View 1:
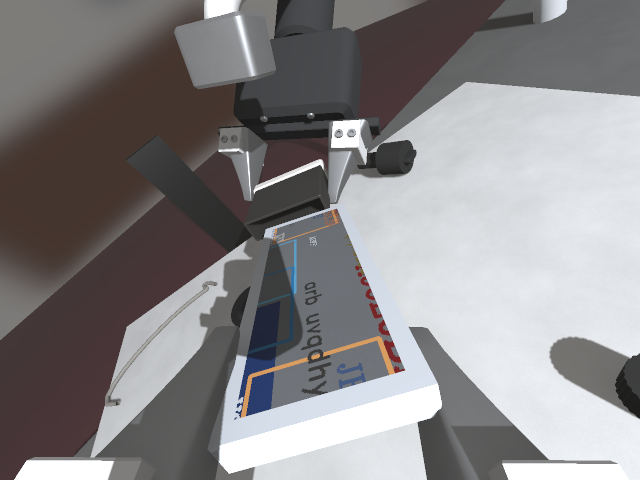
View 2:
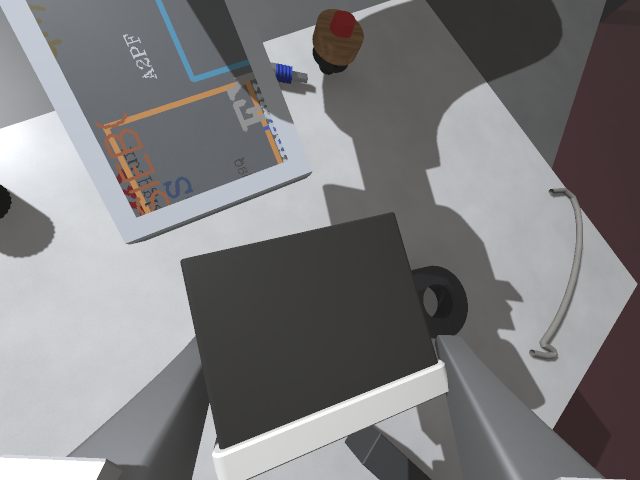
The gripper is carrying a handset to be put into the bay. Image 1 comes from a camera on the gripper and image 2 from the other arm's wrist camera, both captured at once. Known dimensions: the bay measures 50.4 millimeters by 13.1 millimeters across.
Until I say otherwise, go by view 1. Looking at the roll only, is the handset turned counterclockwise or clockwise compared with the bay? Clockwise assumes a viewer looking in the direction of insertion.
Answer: Clockwise
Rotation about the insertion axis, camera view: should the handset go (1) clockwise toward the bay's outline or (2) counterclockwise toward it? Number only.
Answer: 2
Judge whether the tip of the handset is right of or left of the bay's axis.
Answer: Right
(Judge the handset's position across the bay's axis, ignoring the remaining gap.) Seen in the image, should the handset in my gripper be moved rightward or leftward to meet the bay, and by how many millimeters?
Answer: Leftward, 12.5 mm
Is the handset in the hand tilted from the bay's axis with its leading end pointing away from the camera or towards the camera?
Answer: Away
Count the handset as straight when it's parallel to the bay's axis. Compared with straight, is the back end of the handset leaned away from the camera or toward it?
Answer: Toward the camera
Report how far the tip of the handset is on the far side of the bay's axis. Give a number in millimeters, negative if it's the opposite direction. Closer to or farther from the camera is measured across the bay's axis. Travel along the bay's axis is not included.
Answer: -8.0
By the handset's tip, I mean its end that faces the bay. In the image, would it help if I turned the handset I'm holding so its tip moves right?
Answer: Yes
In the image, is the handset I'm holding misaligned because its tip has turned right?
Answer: No
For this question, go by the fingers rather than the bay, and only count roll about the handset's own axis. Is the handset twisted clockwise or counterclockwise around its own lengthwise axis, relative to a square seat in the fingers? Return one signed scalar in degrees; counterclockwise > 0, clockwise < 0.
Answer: 17.8
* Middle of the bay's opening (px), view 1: (286, 219)
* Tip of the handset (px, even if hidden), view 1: (307, 223)
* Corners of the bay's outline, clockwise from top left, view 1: (246, 225), (319, 197), (327, 214), (257, 239)
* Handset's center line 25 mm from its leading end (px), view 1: (308, 241)
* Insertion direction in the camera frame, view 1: [0.01, -0.65, 0.76]
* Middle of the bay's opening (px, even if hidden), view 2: (293, 238)
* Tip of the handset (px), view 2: (227, 208)
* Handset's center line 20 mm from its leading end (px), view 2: (192, 131)
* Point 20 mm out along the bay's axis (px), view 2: (276, 167)
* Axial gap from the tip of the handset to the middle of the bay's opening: 11.4 mm
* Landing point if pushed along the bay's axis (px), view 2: (237, 250)
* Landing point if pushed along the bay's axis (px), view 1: (307, 211)
